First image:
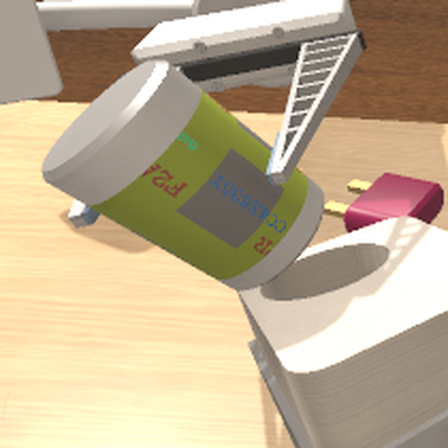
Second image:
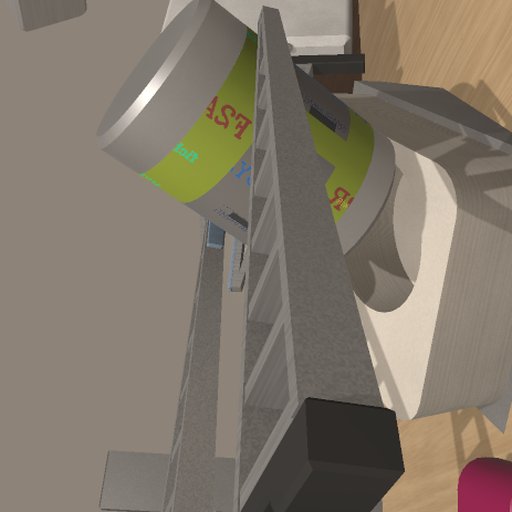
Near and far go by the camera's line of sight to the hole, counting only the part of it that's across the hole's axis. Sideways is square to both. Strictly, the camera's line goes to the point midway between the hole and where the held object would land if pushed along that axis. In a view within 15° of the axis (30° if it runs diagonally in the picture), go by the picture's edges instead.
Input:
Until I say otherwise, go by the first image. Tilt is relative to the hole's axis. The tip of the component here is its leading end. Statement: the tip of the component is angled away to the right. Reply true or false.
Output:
true

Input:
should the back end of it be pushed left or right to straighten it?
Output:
right

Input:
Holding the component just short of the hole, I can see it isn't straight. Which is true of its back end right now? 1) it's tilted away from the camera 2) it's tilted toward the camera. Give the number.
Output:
2

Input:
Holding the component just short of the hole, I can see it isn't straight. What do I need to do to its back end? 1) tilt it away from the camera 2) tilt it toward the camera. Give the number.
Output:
1

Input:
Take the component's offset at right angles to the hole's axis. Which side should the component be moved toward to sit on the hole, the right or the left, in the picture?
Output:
right

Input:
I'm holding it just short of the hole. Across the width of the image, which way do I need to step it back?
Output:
To the right.
